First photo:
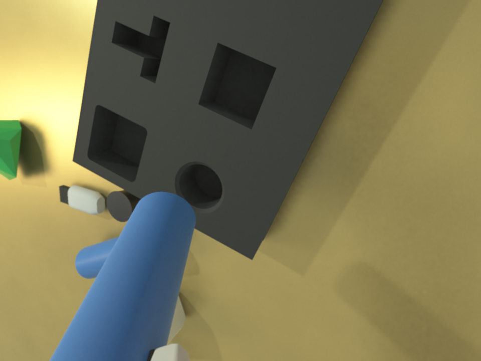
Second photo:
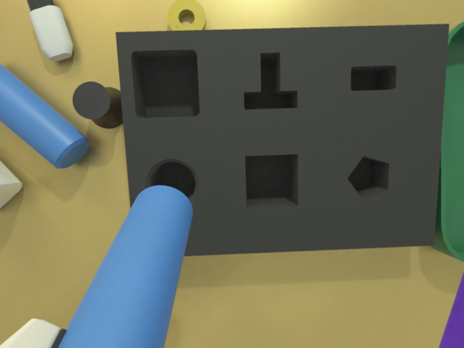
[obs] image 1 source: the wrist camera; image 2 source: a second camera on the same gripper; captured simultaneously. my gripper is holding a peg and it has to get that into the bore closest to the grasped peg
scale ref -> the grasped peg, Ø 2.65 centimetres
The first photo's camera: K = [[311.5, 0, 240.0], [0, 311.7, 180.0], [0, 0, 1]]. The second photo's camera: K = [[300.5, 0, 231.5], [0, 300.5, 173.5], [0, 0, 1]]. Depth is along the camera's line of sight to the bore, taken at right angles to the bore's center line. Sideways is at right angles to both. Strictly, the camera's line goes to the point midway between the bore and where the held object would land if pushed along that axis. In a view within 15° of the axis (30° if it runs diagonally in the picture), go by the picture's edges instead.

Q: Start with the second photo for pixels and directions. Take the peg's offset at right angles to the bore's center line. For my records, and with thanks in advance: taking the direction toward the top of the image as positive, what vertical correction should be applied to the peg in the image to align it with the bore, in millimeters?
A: +3.1 mm

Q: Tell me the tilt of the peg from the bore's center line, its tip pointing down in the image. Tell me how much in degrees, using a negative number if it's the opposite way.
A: -20

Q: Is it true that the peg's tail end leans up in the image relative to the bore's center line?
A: no

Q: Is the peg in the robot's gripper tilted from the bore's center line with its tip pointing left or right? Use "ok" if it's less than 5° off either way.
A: ok

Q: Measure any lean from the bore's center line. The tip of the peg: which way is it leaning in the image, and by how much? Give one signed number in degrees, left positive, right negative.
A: -2°

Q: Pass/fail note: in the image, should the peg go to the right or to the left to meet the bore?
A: To the left

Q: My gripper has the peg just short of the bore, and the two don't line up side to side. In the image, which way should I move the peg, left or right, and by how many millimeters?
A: Left, 3.4 mm
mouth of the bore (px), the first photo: (198,188)
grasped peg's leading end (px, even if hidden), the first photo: (166,215)
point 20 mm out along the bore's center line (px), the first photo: (181,200)
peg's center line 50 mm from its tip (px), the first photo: (129,311)
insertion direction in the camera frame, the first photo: [0.32, -0.30, 0.90]
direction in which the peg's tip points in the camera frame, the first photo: [0.01, -0.48, 0.88]
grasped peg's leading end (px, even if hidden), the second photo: (164,208)
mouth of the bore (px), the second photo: (172,184)
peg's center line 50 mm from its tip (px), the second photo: (130,300)
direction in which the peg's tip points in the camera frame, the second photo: [0.01, -0.48, 0.88]
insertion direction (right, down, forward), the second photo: [-0.03, -0.15, 0.99]
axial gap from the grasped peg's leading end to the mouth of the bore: 41.4 mm
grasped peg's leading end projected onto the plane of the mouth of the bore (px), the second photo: (178,190)
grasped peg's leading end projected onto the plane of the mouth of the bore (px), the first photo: (205,185)
